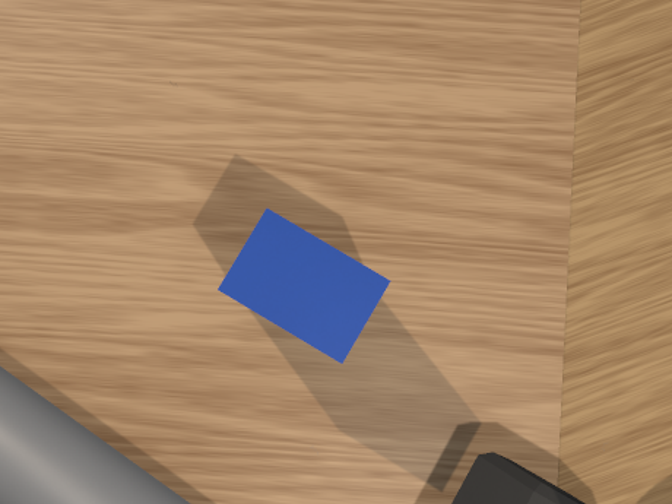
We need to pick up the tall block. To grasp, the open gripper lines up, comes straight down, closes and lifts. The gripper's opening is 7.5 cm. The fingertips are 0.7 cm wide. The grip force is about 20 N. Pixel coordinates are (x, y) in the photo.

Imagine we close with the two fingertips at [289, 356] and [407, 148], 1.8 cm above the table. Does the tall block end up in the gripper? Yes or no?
Yes
